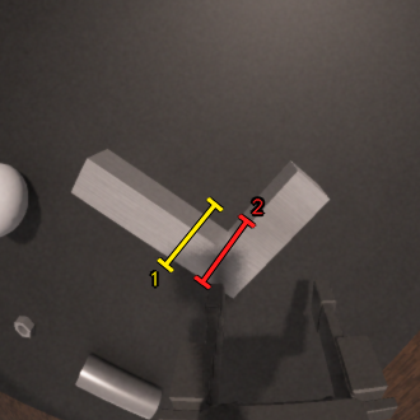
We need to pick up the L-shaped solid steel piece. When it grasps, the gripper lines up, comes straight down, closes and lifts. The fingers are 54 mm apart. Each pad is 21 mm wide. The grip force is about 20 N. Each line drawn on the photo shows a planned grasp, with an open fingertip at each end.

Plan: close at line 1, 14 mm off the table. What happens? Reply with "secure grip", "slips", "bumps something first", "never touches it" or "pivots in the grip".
secure grip
